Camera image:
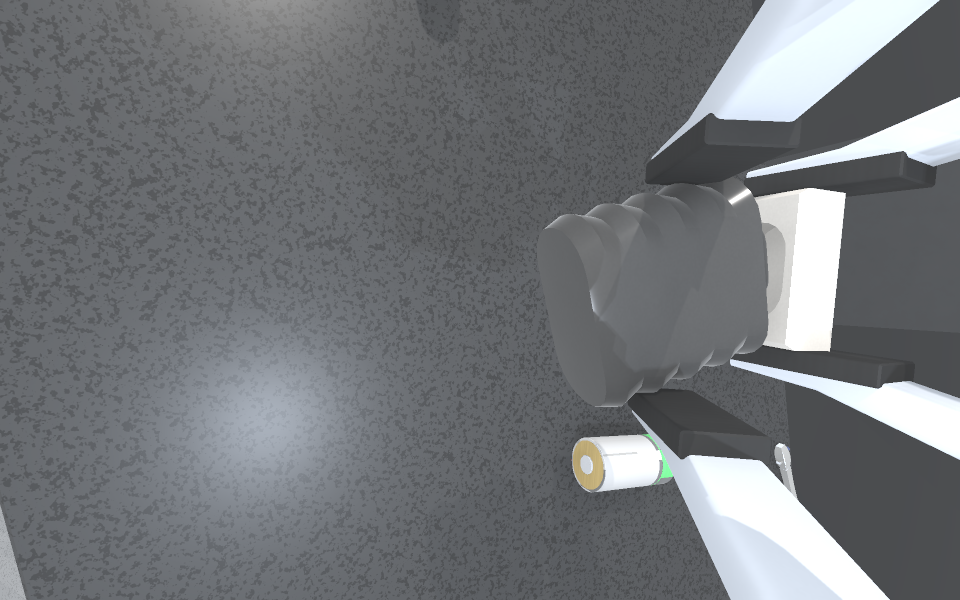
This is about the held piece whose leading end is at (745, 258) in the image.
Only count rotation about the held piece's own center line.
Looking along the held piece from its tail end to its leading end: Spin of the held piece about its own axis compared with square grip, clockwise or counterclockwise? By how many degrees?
Clockwise, 7°
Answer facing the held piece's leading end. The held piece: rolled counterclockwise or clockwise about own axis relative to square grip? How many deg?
Counterclockwise, 7°
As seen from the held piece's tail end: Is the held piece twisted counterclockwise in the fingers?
No
